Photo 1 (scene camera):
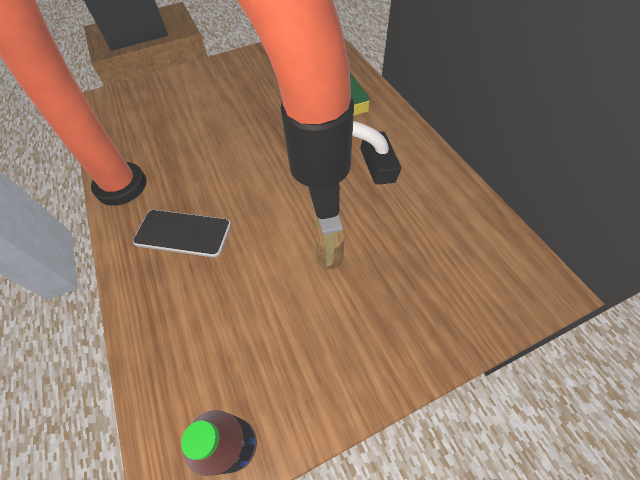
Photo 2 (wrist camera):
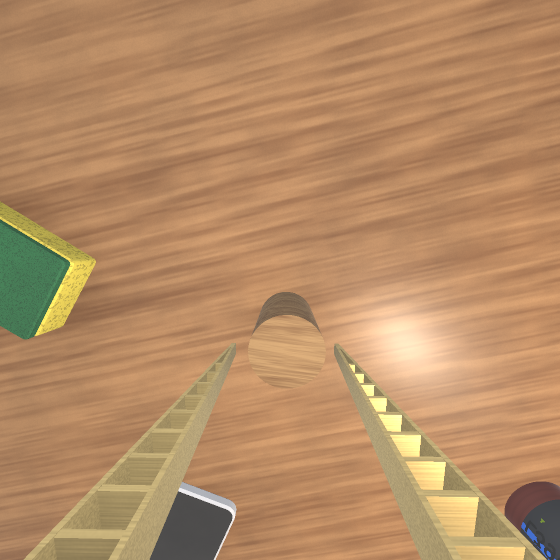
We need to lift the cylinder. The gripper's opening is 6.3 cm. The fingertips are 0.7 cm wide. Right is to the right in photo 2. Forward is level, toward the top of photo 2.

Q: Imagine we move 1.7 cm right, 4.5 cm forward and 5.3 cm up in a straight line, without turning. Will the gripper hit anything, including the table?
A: No
